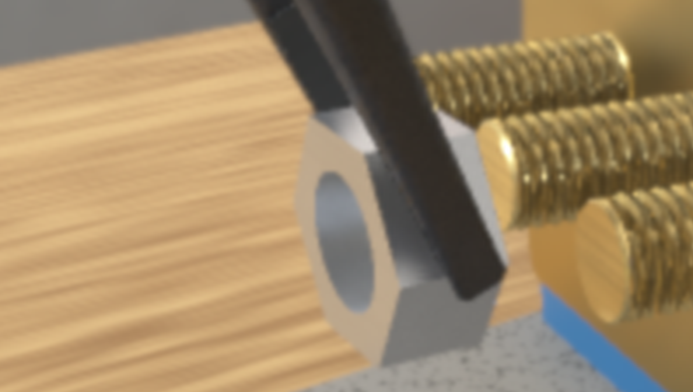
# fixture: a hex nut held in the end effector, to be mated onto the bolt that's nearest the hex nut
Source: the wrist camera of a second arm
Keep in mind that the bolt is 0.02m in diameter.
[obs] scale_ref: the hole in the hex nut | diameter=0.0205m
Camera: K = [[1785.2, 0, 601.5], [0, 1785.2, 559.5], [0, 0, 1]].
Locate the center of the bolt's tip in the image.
(599, 262)
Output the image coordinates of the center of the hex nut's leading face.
(450, 220)
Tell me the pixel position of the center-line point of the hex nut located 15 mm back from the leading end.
(356, 240)
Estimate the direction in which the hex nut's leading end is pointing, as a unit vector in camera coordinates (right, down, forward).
[0.86, -0.27, 0.44]
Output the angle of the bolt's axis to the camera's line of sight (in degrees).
67°
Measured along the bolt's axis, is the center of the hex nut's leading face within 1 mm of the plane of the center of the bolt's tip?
No
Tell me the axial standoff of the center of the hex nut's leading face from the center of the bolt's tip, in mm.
22.7 mm
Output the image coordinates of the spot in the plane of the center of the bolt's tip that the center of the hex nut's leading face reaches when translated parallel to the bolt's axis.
(591, 198)
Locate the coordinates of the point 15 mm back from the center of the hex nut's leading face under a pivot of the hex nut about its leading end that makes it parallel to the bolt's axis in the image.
(352, 236)
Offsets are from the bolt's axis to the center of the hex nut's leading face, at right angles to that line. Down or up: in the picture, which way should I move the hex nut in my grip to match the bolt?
down
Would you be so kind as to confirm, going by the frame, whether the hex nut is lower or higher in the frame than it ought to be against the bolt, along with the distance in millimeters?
Higher, 9.7 mm
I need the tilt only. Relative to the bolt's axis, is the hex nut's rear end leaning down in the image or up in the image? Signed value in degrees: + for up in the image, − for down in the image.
-3
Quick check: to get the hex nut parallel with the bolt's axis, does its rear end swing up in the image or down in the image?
Up
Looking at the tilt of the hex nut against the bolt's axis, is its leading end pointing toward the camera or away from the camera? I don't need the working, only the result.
Away
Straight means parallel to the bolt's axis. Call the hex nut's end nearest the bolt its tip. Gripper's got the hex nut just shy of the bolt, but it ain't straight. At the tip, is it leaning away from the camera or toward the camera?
Away
